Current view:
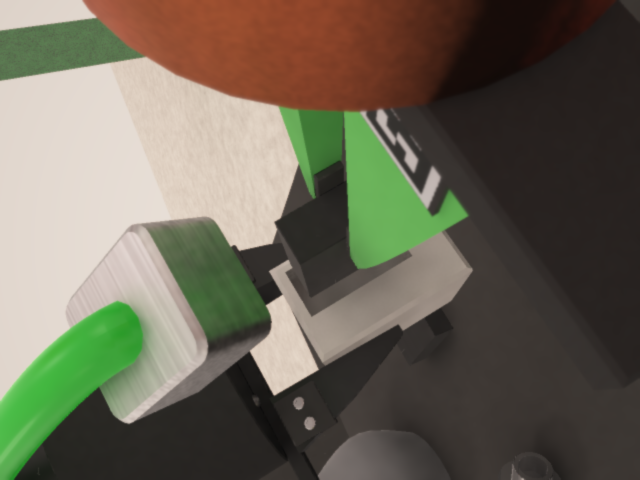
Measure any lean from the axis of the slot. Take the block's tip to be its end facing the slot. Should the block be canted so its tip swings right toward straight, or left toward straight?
Right
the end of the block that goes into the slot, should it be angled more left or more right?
right
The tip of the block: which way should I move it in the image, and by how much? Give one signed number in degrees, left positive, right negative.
-2.4°
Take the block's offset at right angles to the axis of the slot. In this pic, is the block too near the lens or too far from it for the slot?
Too far
